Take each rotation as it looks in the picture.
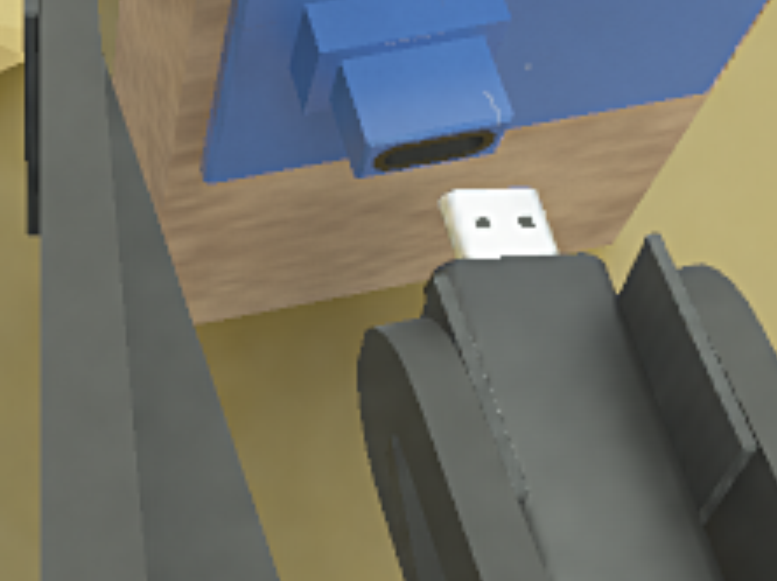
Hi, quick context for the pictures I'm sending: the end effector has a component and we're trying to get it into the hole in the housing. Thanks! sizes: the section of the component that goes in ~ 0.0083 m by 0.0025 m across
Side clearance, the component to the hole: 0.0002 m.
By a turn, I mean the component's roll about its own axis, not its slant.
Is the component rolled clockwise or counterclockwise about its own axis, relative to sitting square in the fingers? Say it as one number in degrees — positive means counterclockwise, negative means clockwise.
-10
